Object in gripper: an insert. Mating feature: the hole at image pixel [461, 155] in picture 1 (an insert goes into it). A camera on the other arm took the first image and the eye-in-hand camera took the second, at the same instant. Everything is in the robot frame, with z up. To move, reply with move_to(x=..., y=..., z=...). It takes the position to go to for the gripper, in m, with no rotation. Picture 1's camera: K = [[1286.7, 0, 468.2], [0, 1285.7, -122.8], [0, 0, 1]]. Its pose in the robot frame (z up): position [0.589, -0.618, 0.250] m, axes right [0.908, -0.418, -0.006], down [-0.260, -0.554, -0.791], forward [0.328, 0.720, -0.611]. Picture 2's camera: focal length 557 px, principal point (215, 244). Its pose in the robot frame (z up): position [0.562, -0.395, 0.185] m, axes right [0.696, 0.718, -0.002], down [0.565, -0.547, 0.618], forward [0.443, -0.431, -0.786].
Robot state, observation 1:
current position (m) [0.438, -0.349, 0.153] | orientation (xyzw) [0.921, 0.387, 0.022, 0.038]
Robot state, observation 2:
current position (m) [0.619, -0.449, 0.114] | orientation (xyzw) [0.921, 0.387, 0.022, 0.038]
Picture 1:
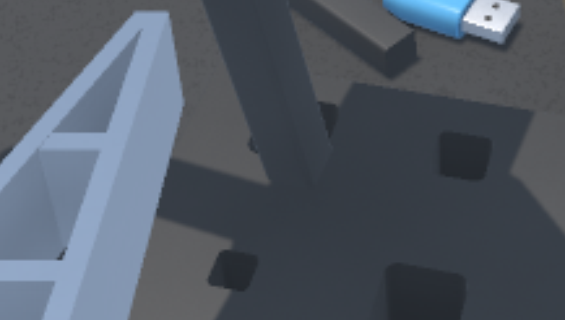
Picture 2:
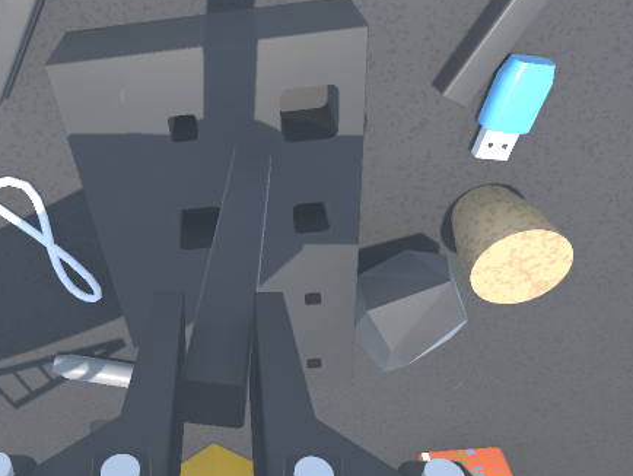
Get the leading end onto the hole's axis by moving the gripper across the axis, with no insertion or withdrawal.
move_to(x=0.654, y=-0.452, z=0.114)
